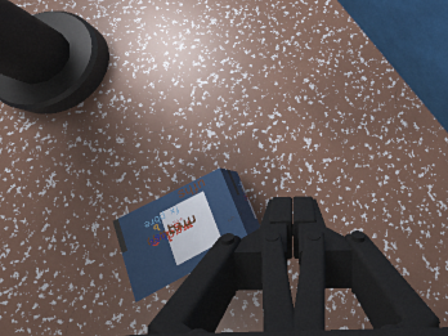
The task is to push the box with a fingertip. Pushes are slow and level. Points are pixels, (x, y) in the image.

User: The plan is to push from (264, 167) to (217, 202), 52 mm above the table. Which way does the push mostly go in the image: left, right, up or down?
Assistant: left

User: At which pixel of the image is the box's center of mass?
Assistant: (196, 224)

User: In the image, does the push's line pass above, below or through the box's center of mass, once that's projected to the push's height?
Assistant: Through it

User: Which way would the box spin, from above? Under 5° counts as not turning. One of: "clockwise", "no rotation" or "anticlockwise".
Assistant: no rotation
